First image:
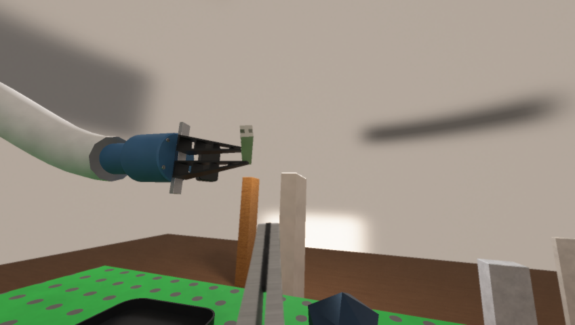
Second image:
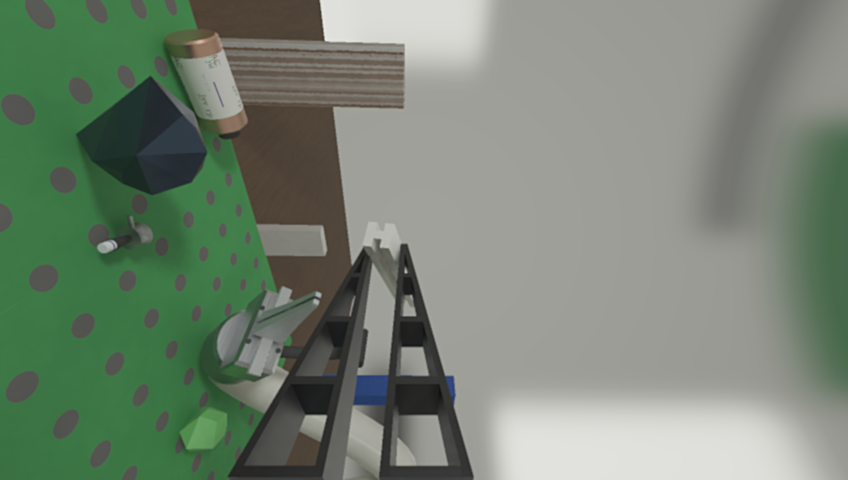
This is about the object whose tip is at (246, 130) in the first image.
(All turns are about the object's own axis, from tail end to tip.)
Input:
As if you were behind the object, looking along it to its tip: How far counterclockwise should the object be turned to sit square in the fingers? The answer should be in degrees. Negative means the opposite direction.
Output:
9
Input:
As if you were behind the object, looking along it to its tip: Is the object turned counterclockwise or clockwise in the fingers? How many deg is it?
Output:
clockwise, 9°
